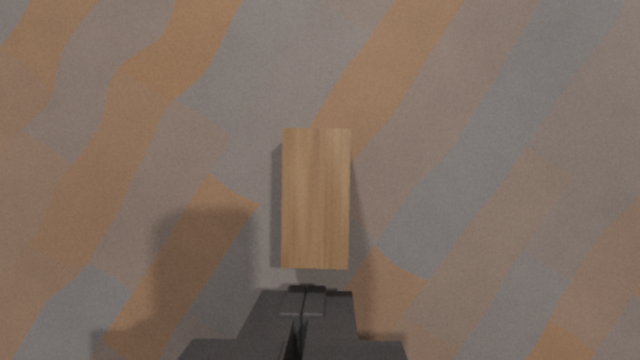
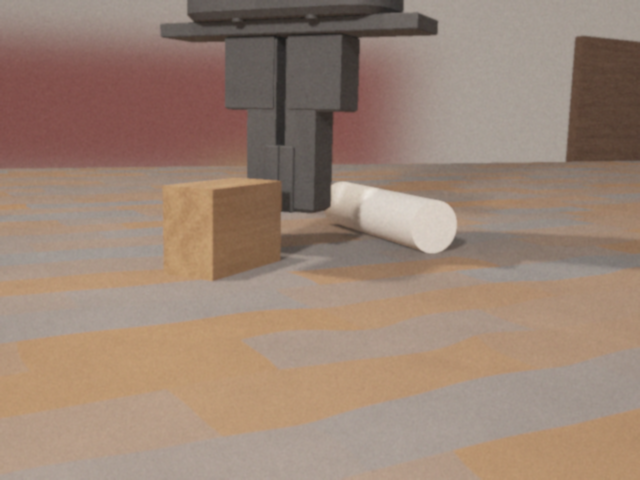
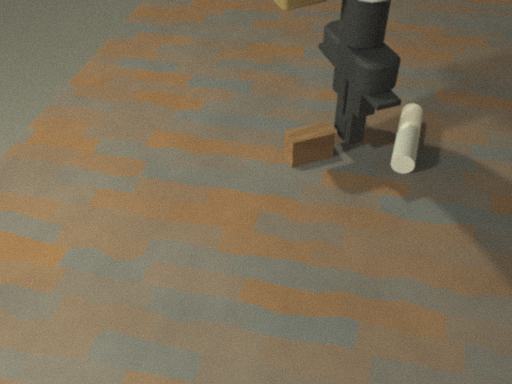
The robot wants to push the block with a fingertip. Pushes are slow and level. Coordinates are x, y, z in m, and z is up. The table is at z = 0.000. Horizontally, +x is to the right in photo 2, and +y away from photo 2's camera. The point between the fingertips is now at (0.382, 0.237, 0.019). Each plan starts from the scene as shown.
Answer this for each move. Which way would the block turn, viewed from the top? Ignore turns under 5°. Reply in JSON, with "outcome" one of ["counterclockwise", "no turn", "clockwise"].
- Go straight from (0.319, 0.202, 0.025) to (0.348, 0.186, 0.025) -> {"outcome": "counterclockwise"}
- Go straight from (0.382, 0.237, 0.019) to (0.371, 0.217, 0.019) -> {"outcome": "no turn"}
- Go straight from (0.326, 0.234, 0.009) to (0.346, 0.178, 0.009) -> {"outcome": "counterclockwise"}
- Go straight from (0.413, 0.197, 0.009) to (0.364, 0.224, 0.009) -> {"outcome": "counterclockwise"}
